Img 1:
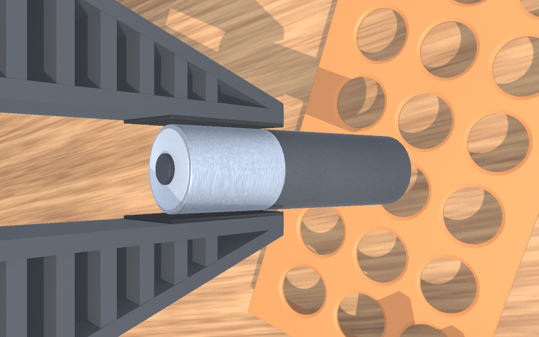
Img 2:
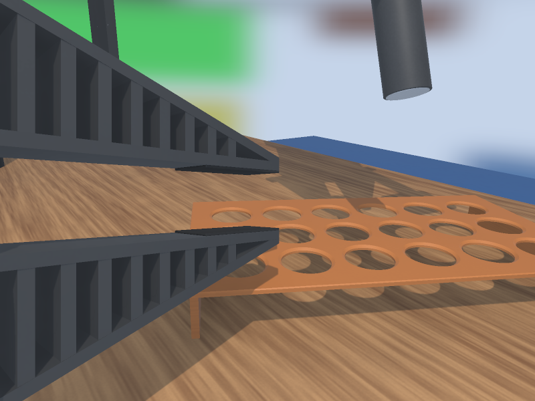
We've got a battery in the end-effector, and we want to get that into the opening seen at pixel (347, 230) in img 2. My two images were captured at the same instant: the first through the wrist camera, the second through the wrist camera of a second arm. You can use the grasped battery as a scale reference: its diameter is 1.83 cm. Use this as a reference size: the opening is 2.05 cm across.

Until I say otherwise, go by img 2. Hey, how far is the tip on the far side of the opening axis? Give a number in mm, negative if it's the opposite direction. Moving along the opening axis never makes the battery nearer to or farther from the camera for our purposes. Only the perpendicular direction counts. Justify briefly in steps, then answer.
Img 2: tip at (407, 94), opening at (347, 230)
Img 1: tip at (384, 170), opening at (401, 190)
Let g be the gap along the axis, d the offset away from img 2's camera, and s the offset to the right in img 2
s ≈ 18.4 mm
In img 2 it looks 56.0 mm out along the axis: 0.93 g + 0.38 d - 0.02 s = 56.0
In img 1 it looks -5.7 mm across the axis (down is positive): -0.75 d - 0.66 s = -5.7
Solving: g = 64.1 mm, d = -8.6 mm
=> -8.6
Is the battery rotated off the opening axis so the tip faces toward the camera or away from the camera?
Toward
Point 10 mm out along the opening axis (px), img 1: (391, 190)
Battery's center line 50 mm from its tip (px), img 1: (229, 169)
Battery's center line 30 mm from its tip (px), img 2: (397, 18)
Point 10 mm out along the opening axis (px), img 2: (349, 211)
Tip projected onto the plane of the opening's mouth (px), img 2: (387, 243)
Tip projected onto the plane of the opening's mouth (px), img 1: (451, 170)
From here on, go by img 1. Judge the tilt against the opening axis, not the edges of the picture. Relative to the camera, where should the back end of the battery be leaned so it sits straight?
Toward the camera
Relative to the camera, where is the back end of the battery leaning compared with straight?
Away from the camera
